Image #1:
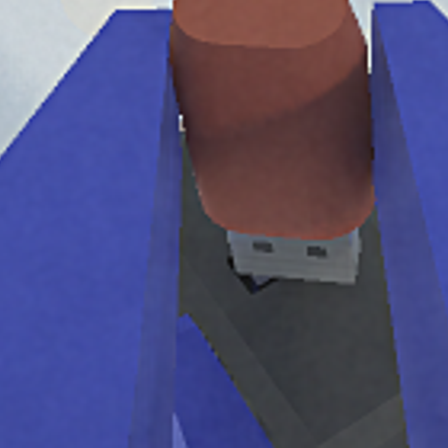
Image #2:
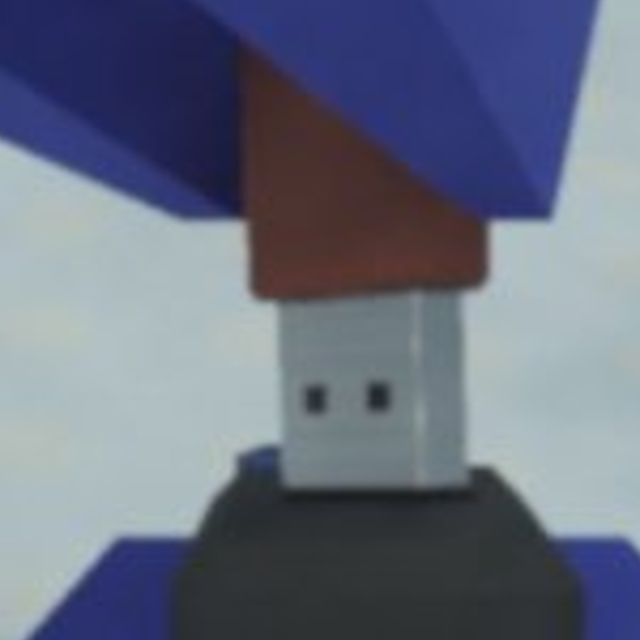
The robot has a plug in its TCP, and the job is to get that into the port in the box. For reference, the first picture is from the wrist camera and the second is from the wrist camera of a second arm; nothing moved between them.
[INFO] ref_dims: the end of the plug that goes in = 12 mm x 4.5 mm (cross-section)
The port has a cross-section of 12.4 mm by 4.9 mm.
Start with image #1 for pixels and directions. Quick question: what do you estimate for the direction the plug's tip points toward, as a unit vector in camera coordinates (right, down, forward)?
[0.10, 0.61, 0.78]
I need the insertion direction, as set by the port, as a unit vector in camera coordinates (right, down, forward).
[0.02, 0.57, 0.82]
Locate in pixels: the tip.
[298, 260]
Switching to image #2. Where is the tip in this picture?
[374, 489]
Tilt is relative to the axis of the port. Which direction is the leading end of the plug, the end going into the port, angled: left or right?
right
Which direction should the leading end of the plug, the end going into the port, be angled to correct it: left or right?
left
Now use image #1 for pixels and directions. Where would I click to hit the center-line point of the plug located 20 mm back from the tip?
[280, 143]
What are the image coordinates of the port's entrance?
[289, 246]
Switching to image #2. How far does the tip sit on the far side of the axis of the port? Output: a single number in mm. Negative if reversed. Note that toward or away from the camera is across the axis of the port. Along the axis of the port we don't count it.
-2.1
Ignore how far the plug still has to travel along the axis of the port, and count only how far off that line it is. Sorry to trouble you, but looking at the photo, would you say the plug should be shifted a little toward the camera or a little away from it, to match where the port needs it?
away
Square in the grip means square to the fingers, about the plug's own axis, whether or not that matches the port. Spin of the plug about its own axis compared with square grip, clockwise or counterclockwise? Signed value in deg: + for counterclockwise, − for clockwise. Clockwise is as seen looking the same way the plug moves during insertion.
-11
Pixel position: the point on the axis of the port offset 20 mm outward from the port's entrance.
[380, 174]
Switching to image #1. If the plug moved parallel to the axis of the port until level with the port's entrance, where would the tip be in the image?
[298, 263]
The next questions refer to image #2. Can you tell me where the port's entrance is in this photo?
[379, 496]
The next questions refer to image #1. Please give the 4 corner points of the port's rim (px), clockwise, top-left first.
[224, 259], [325, 199], [353, 233], [251, 295]
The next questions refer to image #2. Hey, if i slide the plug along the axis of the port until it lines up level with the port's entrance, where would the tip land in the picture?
[373, 500]
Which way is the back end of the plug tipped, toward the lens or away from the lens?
Away from the lens
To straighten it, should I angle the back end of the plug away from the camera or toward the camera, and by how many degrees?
Toward the camera, 5 degrees
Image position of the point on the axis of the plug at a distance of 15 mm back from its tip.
[365, 246]
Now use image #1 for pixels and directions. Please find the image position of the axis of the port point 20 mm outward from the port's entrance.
[288, 138]
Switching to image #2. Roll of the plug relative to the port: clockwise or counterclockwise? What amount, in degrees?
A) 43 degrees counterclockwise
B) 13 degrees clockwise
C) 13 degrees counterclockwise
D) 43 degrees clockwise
D
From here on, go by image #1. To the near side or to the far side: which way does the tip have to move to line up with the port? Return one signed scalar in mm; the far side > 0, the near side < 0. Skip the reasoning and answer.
1.9
